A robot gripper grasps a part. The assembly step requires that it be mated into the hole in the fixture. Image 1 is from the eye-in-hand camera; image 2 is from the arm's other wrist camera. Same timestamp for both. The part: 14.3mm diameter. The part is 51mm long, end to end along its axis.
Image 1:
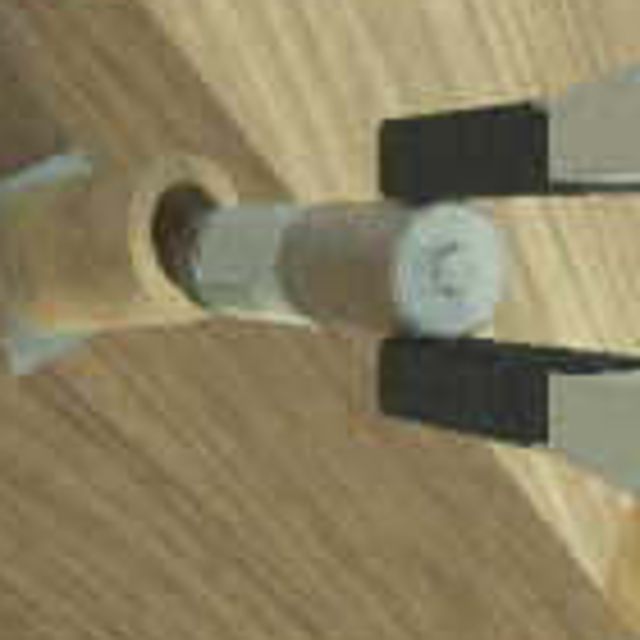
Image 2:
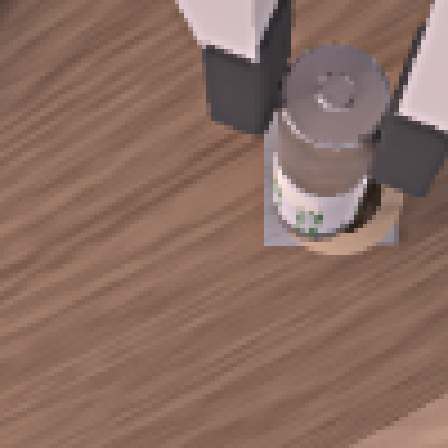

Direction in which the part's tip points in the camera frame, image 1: [-0.49, 0.00, 0.87]
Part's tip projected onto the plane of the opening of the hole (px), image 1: [207, 261]
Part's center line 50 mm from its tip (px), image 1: [451, 269]
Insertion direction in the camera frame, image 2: [0.01, 0.01, 1.00]
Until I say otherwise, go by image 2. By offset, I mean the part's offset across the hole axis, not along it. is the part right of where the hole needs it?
no
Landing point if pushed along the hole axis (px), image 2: [315, 199]
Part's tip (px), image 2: [315, 200]
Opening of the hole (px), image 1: [191, 236]
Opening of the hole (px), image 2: [339, 191]
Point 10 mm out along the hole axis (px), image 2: [342, 196]
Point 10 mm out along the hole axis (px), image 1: [247, 227]
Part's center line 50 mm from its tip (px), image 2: [335, 94]
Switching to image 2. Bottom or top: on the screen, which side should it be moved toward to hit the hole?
top
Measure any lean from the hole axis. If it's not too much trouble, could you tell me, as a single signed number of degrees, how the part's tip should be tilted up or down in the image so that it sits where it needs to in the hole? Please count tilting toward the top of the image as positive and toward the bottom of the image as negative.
+21°
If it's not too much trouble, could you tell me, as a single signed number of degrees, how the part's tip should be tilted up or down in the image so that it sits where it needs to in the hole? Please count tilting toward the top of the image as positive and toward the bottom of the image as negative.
+21°
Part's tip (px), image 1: [220, 259]
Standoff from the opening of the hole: 2 mm
